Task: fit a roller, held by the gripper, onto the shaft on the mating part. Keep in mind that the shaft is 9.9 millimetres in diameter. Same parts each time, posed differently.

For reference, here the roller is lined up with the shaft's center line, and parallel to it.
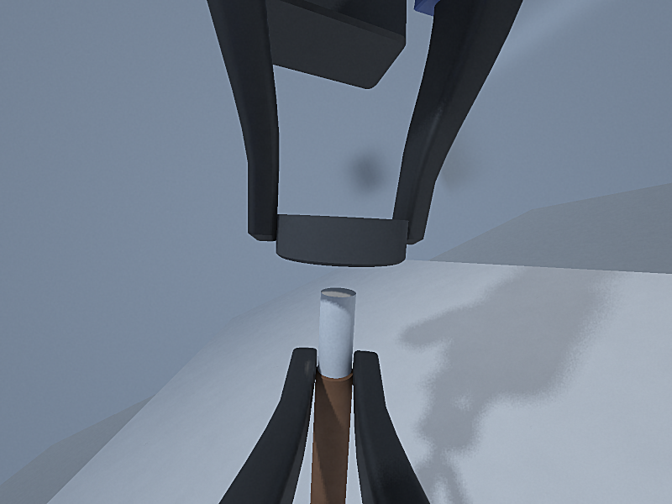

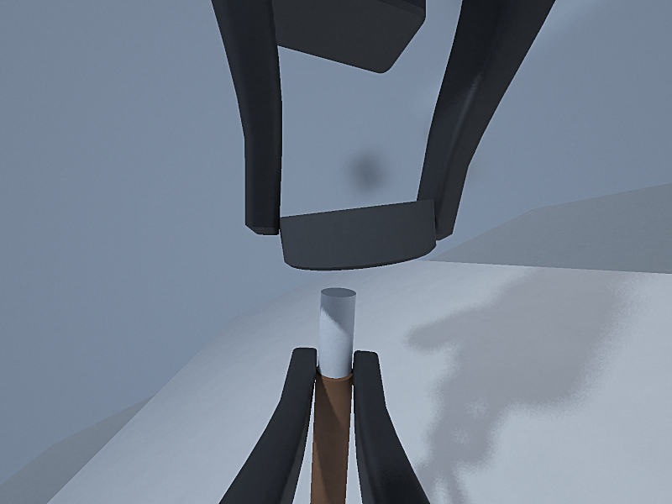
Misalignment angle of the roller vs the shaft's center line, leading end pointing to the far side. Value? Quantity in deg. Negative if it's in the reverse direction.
3

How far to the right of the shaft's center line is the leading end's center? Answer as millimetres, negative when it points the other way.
5

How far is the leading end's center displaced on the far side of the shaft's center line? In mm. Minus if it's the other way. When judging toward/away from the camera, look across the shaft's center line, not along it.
-10

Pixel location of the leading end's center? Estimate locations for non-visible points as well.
(358, 253)

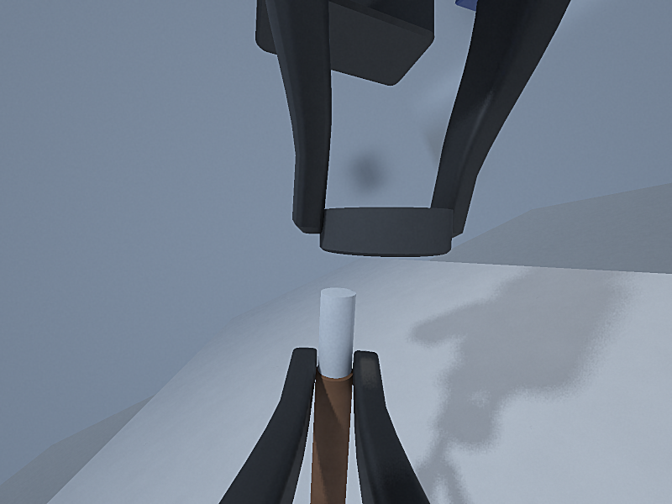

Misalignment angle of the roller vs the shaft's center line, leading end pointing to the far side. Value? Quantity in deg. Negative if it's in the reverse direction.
0

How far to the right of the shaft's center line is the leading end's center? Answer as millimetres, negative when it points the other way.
12

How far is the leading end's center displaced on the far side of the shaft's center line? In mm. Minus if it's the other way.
2

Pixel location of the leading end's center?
(382, 249)
